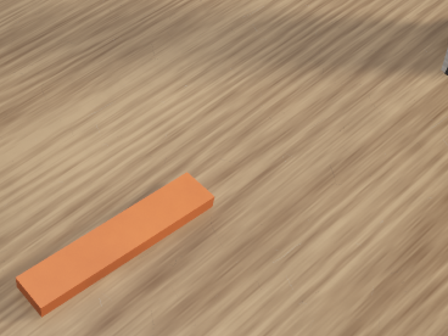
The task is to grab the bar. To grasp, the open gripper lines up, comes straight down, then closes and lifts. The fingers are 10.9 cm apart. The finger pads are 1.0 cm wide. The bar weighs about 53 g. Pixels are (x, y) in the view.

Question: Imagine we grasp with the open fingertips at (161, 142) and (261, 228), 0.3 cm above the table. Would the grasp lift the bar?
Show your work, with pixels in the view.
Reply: Way in: clear.
Between the pads: nothing. They close 0.7 cm to the side of it.
Answer: No
